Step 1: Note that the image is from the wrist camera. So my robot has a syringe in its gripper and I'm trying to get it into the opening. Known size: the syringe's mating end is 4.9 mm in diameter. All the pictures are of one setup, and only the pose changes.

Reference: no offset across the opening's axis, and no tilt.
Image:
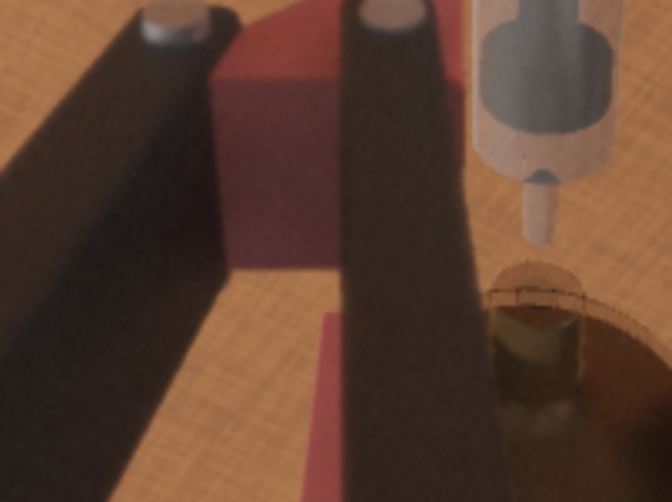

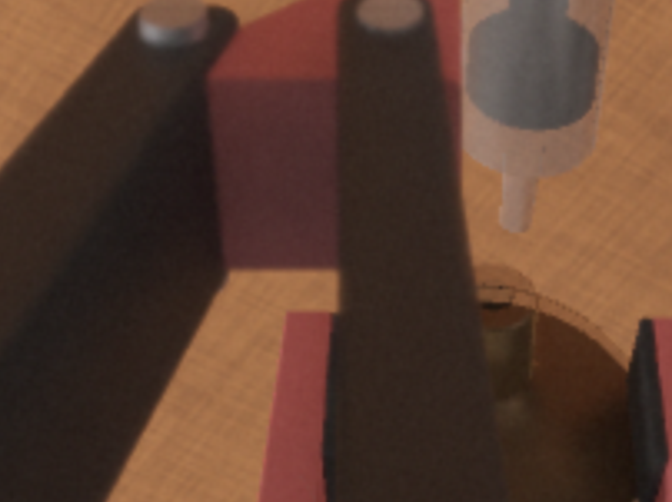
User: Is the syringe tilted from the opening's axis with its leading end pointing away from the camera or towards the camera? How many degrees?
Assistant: away, 1°

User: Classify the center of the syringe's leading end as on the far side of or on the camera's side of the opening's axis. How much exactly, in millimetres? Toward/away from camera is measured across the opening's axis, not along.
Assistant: camera's side, 3 mm

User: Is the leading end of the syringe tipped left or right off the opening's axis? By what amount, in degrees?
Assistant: left, 2°

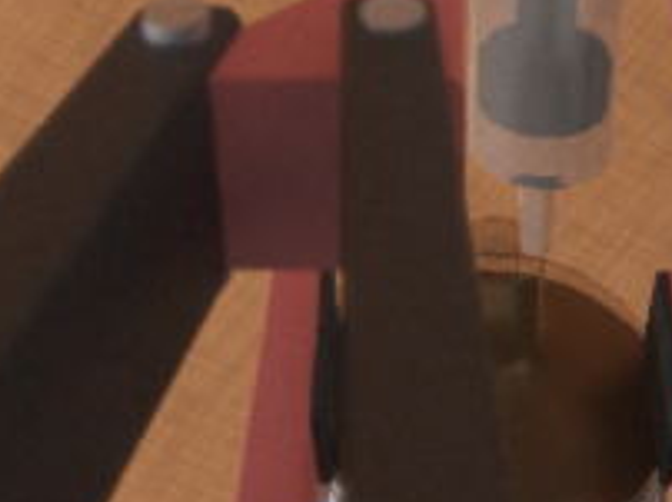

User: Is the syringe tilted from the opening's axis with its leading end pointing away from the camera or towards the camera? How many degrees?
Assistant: towards, 1°

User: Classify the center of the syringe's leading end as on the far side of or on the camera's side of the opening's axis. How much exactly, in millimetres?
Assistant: far side, 1 mm

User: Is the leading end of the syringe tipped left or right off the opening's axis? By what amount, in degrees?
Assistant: 0°

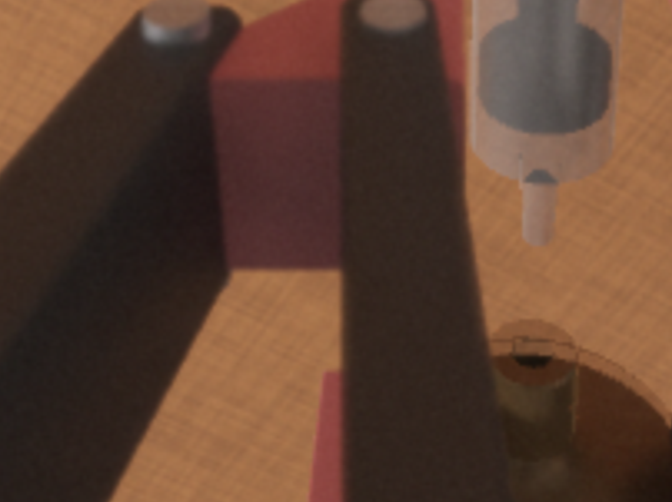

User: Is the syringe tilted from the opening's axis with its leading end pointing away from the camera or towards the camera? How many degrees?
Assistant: 0°

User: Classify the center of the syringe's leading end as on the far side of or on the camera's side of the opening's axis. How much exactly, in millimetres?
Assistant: 0 mm

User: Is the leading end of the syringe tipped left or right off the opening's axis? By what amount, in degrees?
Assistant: 0°

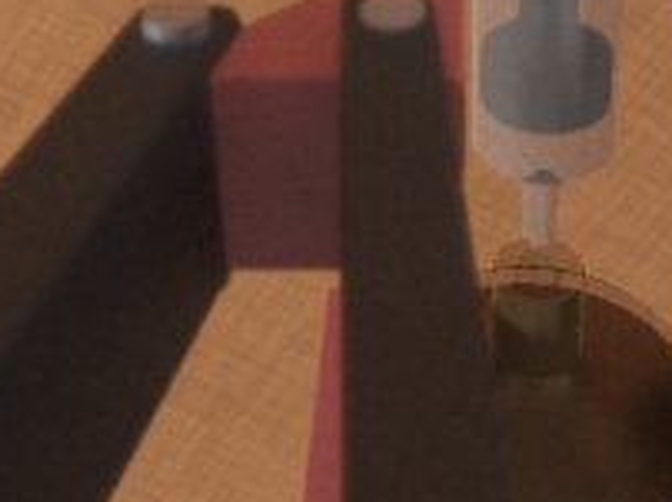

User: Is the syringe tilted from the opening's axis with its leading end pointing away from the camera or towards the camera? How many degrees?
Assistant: 0°

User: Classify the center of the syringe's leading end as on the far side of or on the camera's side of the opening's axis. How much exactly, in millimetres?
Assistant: camera's side, 4 mm

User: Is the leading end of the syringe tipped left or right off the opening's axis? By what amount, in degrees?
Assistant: 0°

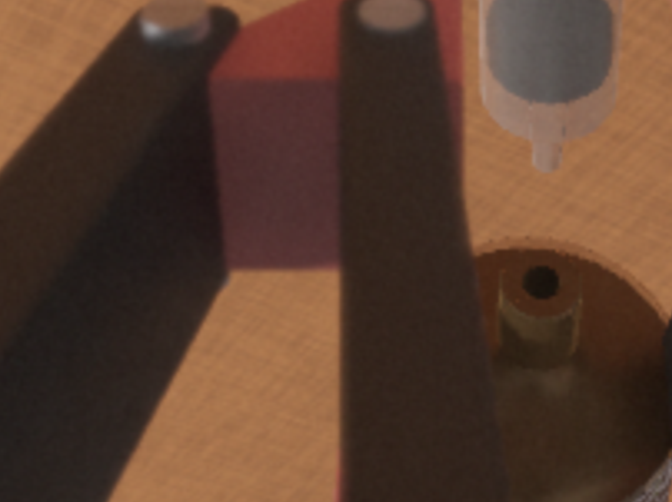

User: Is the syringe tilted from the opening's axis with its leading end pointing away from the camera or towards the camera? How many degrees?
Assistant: away, 2°

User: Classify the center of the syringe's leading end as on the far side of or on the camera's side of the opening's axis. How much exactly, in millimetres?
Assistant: far side, 2 mm

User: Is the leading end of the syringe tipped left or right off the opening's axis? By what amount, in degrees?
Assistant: right, 2°

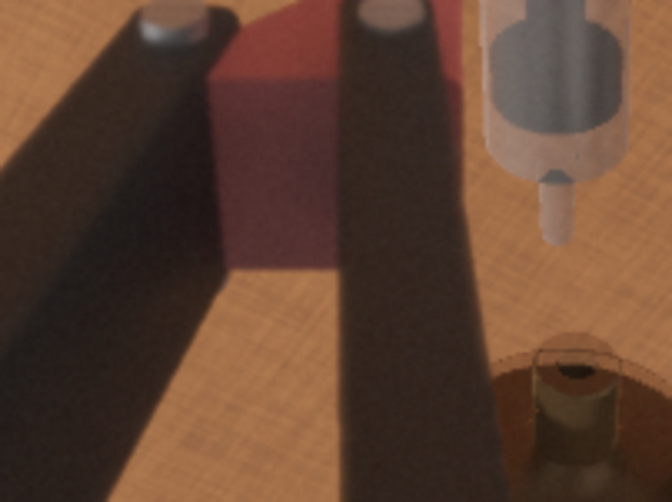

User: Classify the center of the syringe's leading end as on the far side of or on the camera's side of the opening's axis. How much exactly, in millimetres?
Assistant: camera's side, 7 mm

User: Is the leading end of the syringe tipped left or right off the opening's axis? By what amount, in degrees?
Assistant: right, 2°

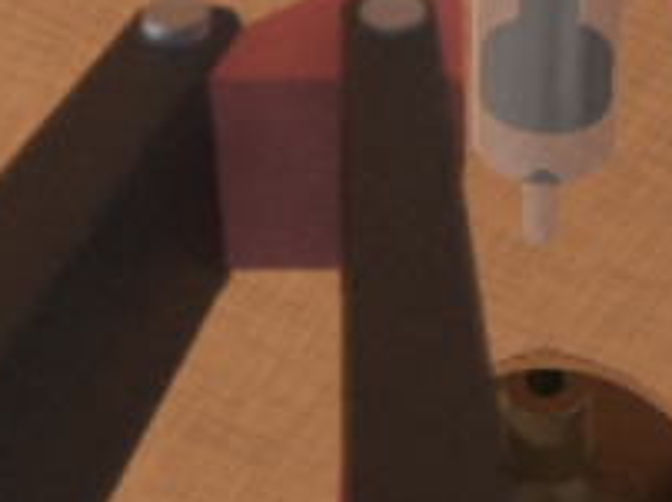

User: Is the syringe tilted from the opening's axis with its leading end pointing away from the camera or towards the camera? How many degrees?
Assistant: towards, 2°

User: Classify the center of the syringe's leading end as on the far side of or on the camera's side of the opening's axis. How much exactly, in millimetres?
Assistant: camera's side, 1 mm

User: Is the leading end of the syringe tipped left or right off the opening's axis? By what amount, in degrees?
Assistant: left, 3°
